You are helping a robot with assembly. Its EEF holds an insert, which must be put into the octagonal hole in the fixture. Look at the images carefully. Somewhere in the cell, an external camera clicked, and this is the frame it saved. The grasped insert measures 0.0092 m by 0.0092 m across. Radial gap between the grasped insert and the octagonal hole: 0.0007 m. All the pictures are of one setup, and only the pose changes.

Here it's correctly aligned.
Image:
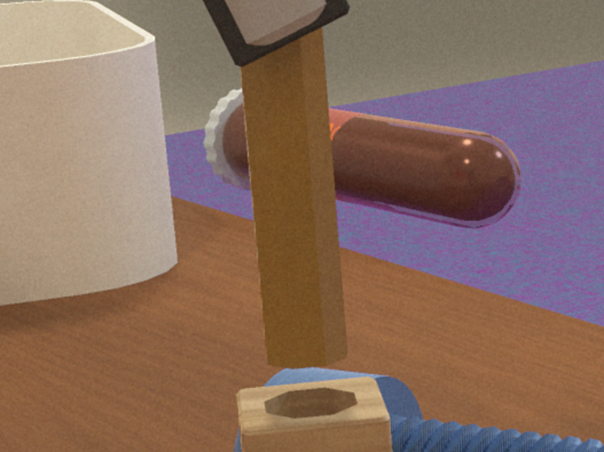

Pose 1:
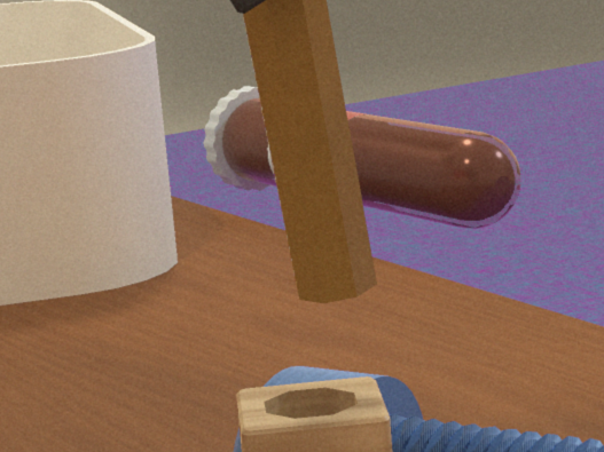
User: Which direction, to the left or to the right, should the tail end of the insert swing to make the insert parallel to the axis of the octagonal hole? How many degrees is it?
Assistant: right, 6 degrees
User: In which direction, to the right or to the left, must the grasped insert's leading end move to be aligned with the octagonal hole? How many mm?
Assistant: left, 4.1 mm
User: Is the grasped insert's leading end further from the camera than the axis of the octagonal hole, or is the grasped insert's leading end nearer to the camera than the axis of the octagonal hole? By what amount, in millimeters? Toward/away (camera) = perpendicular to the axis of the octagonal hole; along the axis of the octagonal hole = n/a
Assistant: further, 6.1 mm
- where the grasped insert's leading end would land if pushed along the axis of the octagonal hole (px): (344, 384)
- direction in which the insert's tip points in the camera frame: [0.17, 0.90, 0.39]

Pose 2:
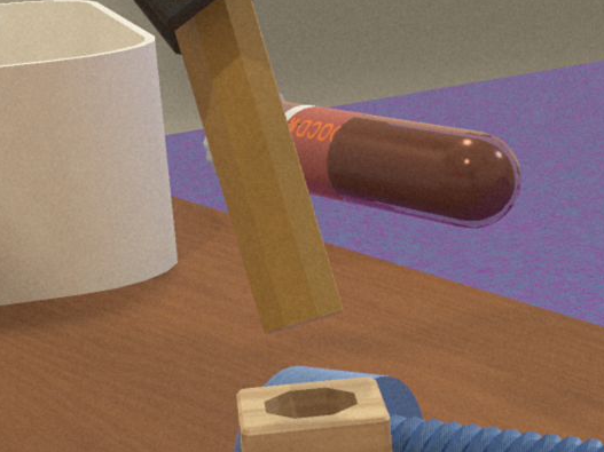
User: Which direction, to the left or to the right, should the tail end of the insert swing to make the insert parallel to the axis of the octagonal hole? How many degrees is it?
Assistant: right, 12 degrees
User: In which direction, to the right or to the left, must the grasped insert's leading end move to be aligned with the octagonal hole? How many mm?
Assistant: left, 0.1 mm
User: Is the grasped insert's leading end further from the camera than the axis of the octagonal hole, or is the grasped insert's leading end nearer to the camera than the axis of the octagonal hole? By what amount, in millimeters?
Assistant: nearer, 1.7 mm
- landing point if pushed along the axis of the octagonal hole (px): (311, 407)
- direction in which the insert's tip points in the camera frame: [0.28, 0.96, -0.02]

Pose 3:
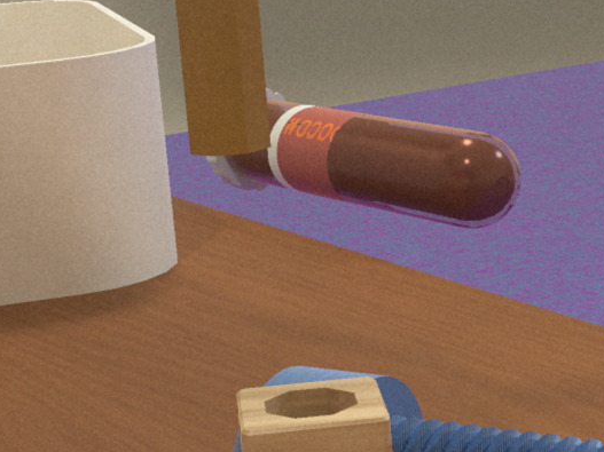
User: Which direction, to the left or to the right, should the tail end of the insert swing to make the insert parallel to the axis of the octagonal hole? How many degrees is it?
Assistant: 0 degrees
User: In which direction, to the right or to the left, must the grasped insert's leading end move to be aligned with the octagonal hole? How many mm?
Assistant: right, 6.6 mm
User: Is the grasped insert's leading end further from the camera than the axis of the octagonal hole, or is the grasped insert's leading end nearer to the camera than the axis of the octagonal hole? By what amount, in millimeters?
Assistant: further, 6.7 mm
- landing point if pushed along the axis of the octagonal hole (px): (252, 390)
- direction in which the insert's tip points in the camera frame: [0.08, 0.96, 0.27]

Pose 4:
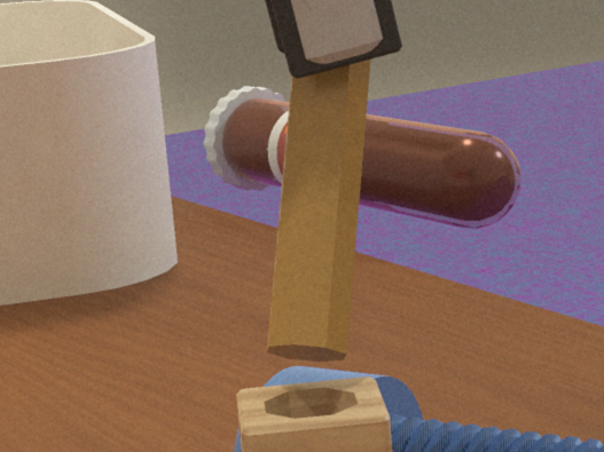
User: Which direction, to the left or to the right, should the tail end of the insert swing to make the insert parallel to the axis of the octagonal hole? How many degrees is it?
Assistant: left, 10 degrees
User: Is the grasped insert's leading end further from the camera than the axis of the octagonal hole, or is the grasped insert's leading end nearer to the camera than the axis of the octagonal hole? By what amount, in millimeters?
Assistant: further, 5.2 mm
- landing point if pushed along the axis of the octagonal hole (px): (309, 389)
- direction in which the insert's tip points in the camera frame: [-0.08, 0.98, -0.20]

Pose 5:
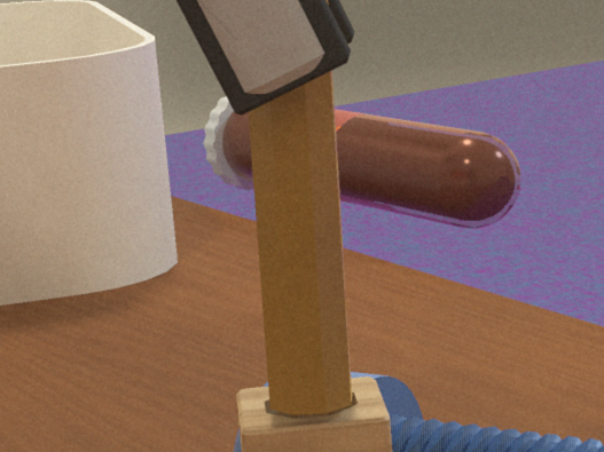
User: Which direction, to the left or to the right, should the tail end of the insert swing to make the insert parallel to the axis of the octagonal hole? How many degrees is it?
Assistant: left, 1 degree
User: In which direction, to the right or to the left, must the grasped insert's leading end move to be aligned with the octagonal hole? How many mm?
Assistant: left, 0.1 mm
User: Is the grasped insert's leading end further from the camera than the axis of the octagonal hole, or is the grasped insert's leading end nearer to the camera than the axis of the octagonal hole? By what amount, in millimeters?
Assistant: nearer, 3.0 mm
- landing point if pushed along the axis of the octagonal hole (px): (312, 410)
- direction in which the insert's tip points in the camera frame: [0.06, 0.96, 0.26]

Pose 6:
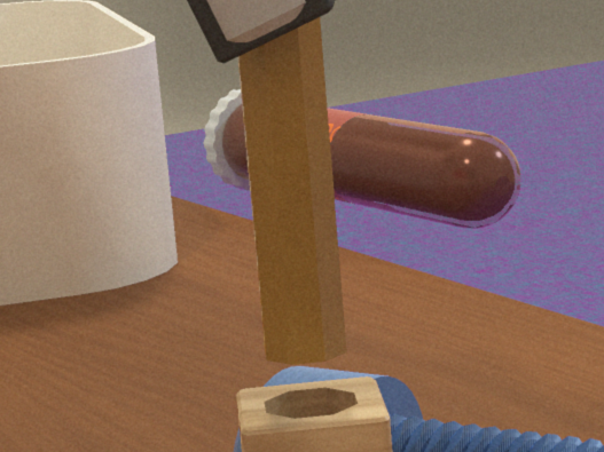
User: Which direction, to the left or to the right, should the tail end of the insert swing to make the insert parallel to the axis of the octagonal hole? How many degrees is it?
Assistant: 0 degrees
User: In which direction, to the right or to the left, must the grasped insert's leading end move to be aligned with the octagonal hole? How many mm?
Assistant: right, 0.1 mm
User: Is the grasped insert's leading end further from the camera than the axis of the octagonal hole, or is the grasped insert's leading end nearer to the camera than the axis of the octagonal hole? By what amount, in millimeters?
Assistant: further, 0.7 mm
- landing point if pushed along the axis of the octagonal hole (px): (309, 401)
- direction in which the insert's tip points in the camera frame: [0.08, 0.96, 0.27]

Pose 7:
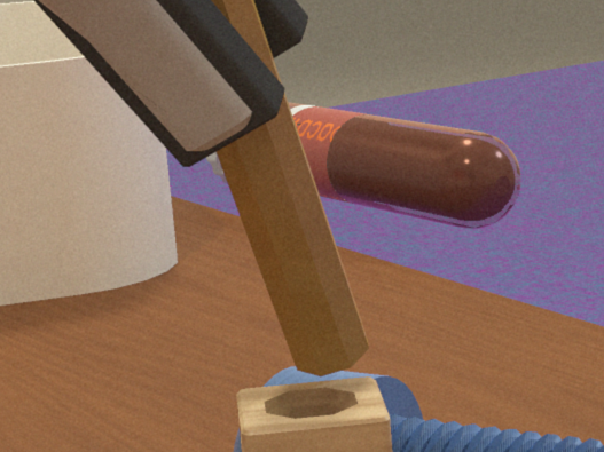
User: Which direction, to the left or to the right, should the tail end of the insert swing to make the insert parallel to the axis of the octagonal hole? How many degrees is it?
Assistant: right, 12 degrees
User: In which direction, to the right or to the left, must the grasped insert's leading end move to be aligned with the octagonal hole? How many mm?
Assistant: left, 2.9 mm
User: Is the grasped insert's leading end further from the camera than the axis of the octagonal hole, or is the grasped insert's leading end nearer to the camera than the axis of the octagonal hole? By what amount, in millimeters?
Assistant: further, 13.5 mm
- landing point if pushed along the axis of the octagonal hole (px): (332, 366)
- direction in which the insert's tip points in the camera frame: [0.27, 0.77, 0.58]
